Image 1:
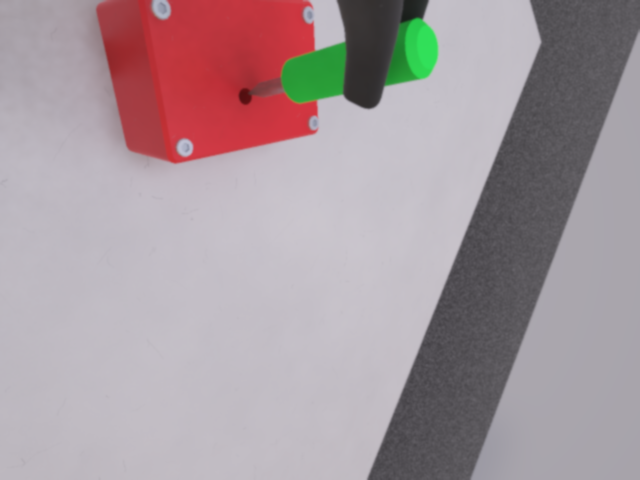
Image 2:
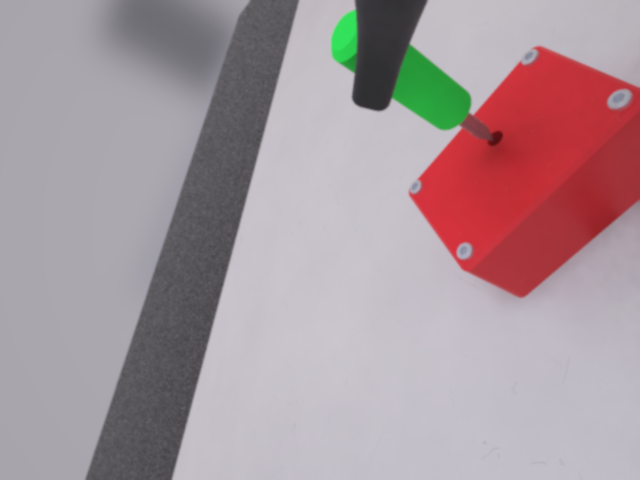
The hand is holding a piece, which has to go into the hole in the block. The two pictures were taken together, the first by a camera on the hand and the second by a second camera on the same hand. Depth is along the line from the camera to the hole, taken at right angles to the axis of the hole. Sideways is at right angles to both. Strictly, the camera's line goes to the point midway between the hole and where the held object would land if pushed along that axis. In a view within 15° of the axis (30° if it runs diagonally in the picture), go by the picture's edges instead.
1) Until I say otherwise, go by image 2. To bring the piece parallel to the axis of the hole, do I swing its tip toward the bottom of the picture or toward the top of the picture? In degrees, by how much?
down, 1°
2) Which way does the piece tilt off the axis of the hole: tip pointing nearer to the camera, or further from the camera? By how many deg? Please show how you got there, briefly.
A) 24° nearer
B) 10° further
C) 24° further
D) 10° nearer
Tip at [492, 139]
50 mm back along its center line: [406, 76]
If it were straight, that would be at [396, 62]
The difference has a component of 13.7 px nearer to the camera
At about 1.66 px/mm, that's 13.7 / 1.66 = 8.3 mm
Its tail end leans asin(8.3 / 50) = 10° that way, so its tip points further from the camera
Answer: B
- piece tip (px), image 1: [249, 93]
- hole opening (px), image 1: [245, 96]
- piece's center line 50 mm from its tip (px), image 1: [352, 66]
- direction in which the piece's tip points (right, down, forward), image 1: [-0.71, -0.08, 0.70]
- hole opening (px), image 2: [495, 138]
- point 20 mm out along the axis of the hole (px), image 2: [461, 111]
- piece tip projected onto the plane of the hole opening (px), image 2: [494, 141]
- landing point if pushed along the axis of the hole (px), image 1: [247, 93]
